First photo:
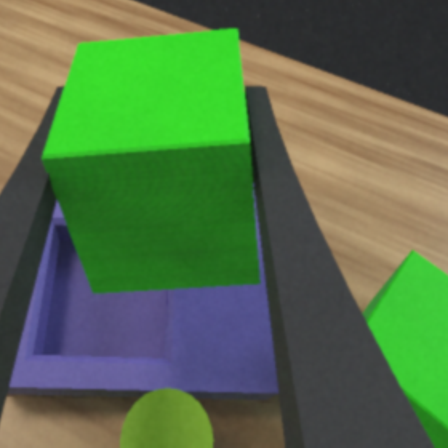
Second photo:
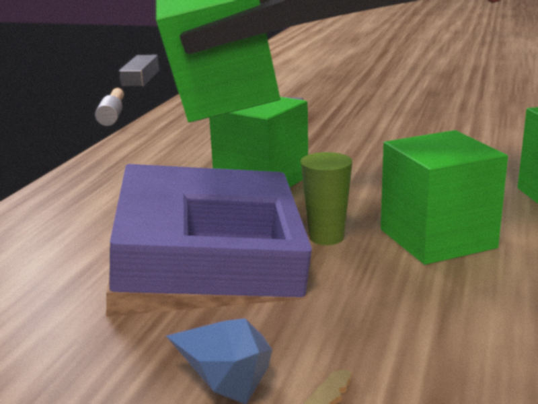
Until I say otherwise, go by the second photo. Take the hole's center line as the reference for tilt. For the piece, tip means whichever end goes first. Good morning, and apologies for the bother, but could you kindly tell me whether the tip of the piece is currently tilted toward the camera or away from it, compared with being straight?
Away
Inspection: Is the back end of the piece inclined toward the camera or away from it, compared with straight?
The back end is inclined 13° toward the camera.
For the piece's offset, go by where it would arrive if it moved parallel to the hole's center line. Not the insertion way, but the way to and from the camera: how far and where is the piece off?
21.6 mm too far from the camera
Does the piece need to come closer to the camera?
Yes.
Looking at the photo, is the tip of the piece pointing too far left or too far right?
It's pointing too far right.
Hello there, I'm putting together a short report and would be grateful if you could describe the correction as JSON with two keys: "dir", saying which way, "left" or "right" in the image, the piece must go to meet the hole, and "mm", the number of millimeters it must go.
{"dir": "right", "mm": 6.7}
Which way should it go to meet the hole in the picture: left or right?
Right
